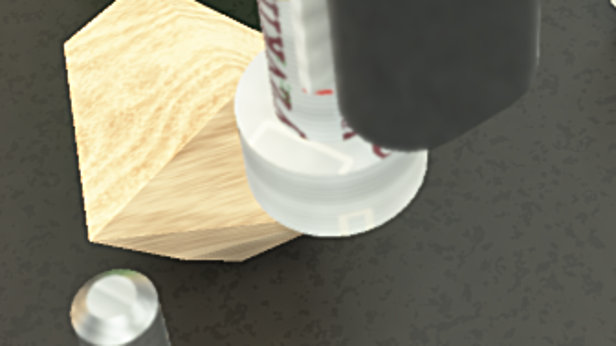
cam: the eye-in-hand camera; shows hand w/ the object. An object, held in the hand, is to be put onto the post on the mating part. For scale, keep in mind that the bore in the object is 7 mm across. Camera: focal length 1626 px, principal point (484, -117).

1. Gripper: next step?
Move the object 18.9 mm left and 7.5 mm toward the camera. Then guide it straight on.
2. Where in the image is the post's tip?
(111, 297)
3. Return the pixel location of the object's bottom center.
(336, 161)
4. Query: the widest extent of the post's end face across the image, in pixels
51
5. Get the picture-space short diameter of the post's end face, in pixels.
41
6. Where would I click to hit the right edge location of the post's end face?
(136, 291)
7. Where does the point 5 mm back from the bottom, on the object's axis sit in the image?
(332, 123)
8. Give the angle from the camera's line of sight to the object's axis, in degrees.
36
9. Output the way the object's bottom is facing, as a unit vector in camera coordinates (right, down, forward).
[0.00, 0.71, 0.70]
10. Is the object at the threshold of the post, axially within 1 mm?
Yes
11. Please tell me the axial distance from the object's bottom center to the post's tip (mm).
0.1
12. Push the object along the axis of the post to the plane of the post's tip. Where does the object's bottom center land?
(337, 162)
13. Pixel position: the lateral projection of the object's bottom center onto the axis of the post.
(111, 296)
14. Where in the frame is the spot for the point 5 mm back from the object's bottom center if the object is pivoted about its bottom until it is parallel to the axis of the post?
(332, 123)
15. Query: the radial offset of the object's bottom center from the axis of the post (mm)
20.3
